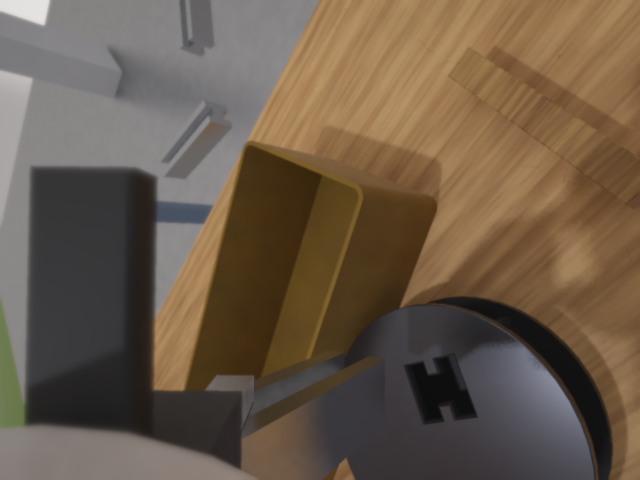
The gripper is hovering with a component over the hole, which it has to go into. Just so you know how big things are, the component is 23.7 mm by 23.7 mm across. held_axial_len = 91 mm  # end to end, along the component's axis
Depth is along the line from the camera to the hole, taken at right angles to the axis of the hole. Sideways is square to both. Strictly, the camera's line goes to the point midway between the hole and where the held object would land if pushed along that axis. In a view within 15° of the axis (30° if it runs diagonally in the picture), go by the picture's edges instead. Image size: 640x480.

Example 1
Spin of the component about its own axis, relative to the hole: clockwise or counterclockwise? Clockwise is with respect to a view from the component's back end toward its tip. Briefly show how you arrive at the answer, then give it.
Across its tip, its midline runs from (355, 416) to (356, 354)
Matched to the hole, that would run from (366, 416) to (346, 355)
So it's rolled about 22° clockwise
Final answer: Clockwise
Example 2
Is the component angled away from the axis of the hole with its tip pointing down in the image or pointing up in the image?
Up
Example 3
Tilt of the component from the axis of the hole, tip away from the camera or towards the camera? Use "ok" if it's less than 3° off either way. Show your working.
If it were straight, the component would be seen about 41° from end-on
It's seen about 30° from end-on
Its back end leans 41 - 30 = 11° towards the camera, so its tip points away from the camera
Final answer: Away
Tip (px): (356, 385)
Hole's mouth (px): (438, 389)
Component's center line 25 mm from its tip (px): (323, 404)
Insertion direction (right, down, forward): [0.67, 0.00, 0.74]
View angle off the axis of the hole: 32°
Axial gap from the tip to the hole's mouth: 55.1 mm
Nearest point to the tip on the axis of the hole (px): (371, 428)
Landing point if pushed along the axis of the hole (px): (424, 356)
